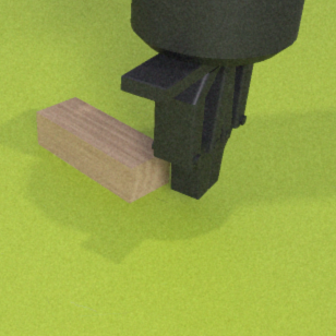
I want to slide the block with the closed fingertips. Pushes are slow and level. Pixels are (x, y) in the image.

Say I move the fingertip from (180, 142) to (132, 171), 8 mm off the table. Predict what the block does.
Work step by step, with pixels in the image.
In the image, it goes mostly left.
The center of mass is at (100, 146).
The push's line passes below the center of mass.
Pushing left, below the center of mass, turns it clockwise.
Answer: It slides, and turns clockwise by about 40° (seen from above).
